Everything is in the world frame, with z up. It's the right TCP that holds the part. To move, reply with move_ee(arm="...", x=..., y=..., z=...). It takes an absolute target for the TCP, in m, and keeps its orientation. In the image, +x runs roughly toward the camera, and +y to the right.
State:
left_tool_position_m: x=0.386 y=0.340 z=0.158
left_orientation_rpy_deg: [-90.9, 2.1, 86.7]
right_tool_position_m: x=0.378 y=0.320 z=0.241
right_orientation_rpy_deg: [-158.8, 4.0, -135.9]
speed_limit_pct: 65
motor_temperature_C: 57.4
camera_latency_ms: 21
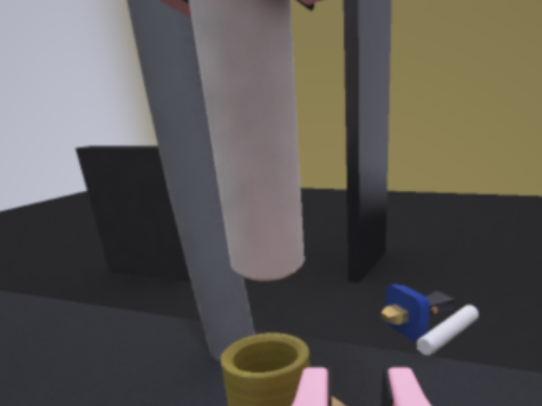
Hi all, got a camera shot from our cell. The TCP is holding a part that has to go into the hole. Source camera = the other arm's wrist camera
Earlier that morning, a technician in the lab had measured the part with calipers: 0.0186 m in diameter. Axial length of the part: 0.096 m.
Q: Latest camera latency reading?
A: 21 ms
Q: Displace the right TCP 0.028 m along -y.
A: move_ee(arm="right", x=0.378, y=0.292, z=0.241)
